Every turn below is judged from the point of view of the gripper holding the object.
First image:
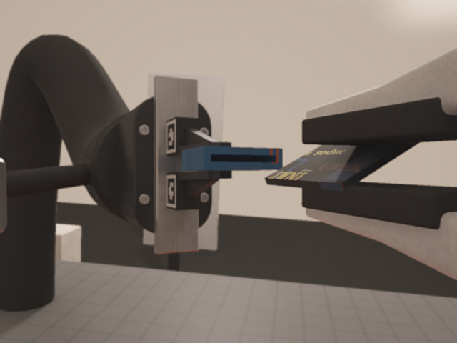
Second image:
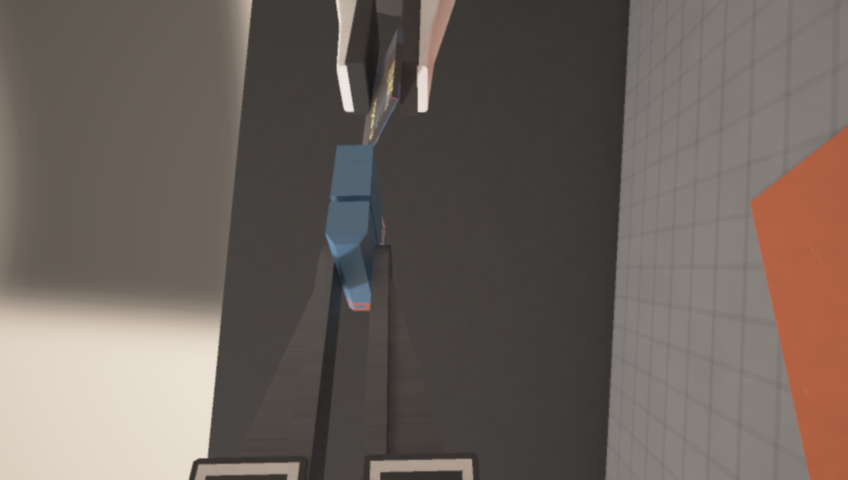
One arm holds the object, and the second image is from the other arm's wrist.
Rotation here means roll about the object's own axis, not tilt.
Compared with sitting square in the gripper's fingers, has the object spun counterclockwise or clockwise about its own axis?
Counterclockwise
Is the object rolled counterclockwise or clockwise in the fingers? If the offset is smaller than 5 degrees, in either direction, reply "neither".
Counterclockwise
